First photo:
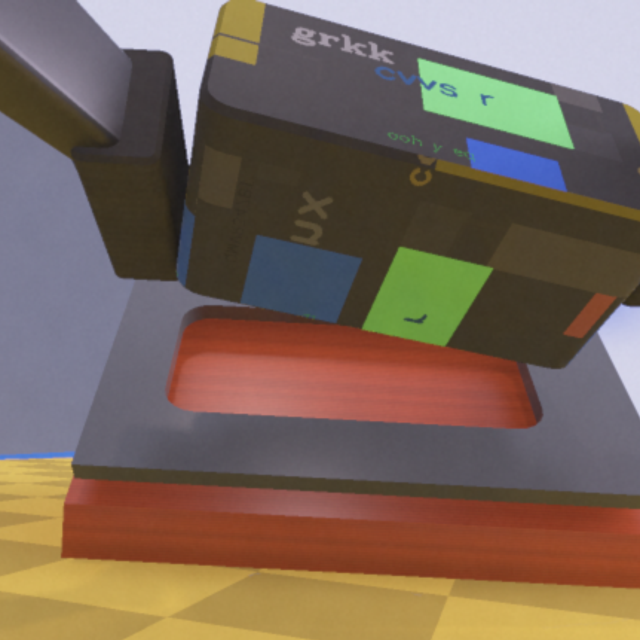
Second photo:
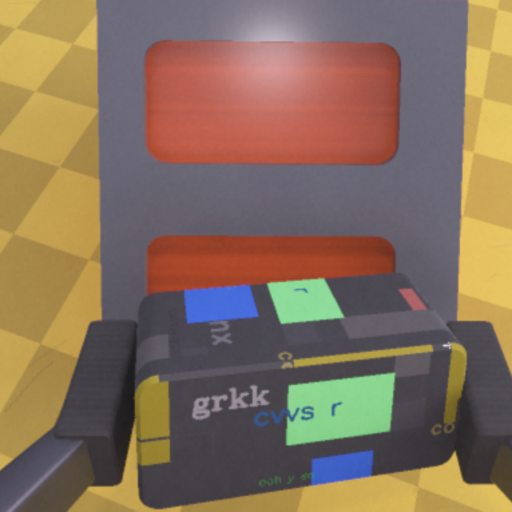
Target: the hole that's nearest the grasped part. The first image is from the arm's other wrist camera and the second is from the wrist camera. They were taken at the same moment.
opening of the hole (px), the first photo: (351, 361)
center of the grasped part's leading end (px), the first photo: (378, 272)
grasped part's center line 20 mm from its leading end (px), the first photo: (439, 136)
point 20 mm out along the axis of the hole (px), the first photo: (369, 242)
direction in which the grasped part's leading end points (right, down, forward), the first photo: [-0.22, 0.55, 0.80]
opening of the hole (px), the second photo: (270, 294)
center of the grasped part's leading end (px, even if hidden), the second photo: (279, 336)
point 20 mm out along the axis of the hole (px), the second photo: (270, 335)
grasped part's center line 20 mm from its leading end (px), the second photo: (303, 410)
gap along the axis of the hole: 16.6 mm
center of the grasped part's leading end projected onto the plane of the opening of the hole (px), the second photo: (278, 302)
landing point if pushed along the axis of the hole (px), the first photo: (363, 368)
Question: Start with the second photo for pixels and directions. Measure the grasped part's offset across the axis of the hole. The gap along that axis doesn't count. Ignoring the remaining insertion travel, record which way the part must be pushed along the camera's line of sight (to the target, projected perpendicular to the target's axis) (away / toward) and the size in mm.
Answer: Toward, 1.7 mm
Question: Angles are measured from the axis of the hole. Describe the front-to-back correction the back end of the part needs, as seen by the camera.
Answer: Leaning toward the camera
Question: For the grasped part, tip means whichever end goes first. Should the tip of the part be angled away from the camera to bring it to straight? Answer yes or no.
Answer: yes
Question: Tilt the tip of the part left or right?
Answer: Right
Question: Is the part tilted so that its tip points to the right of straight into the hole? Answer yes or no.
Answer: no
